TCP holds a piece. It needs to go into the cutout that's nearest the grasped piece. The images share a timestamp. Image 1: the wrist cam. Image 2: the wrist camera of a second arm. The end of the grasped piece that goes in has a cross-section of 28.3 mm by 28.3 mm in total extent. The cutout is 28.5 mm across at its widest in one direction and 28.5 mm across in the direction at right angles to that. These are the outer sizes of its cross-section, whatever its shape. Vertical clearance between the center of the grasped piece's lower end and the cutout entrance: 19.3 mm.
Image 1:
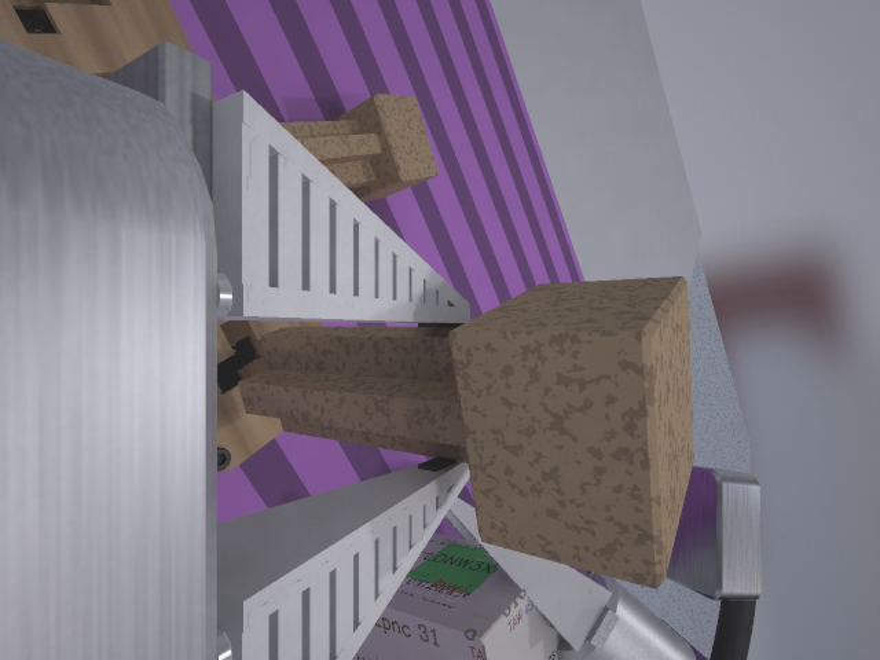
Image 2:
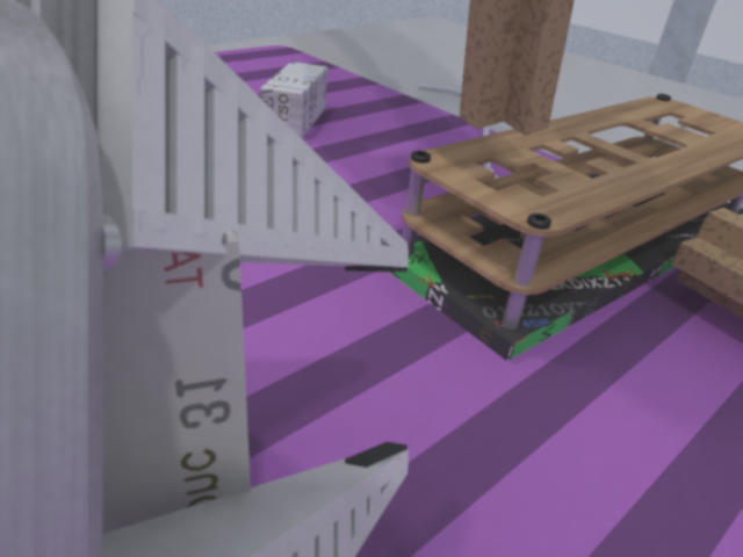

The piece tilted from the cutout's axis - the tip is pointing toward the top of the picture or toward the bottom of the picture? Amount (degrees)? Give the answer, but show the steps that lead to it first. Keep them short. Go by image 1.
Tip at (283, 378)
50 mm back along its center line: (426, 390)
If it were straight, that would be at (412, 364)
The difference has a component of 28.9 px toward the bottom of the picture
At about 4.46 px/mm, that's 28.9 / 4.46 = 6.5 mm
Its rear end leans asin(6.5 / 50) = 7° that way, so its tip points toward the top of the picture
So: 7° up
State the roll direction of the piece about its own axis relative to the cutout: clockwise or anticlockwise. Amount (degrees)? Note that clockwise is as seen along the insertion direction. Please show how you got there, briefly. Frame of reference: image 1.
Across its tip, its midline runs from (272, 333) to (293, 422)
Matched to the cutout, that would run from (265, 336) to (299, 418)
So it's rolled about 10° clockwise
So: 10° clockwise
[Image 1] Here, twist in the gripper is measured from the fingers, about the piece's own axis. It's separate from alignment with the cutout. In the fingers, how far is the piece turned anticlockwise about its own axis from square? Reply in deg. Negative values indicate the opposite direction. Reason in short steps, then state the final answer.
Across its tip, its midline runs from (272, 333) to (293, 422)
Square in the fingers, that would run from (283, 331) to (283, 426)
So it's rolled about 16° anticlockwise
So: 16
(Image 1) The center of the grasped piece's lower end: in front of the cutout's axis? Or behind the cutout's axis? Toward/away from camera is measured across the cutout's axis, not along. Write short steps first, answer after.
Image 1: tip at (283, 378), cutout at (253, 360)
Image 2: tip at (505, 113), cutout at (515, 175)
Let g be the gap along the axis, d the offset away from image 1's camera, and s the offset downward in image 1
s ≈ 6.8 mm
In image 1 it looks 7.0 mm out along the axis: 0.5 g + 0.86 d - 0.04 s = 7.0
In image 2 it looks 17.4 mm out along the axis: 0.92 g - 0.32 d - 0.21 s = 17.4
Solving: g = 19.5 mm, d = -2.9 mm
So: In front
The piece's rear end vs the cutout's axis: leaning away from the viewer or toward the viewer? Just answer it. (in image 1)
Away
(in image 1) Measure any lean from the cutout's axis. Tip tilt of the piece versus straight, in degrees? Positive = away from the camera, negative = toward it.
-5°
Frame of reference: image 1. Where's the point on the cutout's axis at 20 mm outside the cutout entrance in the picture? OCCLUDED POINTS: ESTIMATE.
(290, 354)
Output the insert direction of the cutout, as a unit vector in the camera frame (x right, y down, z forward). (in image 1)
[-0.77, 0.12, 0.62]
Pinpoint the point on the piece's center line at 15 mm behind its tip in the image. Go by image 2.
(513, 64)
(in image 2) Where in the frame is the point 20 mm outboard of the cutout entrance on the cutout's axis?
(530, 114)
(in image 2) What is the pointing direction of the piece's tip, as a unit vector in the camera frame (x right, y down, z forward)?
[0.01, 0.74, 0.67]
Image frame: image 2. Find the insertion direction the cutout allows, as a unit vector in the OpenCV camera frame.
[-0.09, 0.82, 0.57]
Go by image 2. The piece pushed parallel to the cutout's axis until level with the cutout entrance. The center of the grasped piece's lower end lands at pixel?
(492, 172)
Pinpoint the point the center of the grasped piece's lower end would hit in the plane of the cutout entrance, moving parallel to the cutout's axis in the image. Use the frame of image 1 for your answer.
(247, 382)
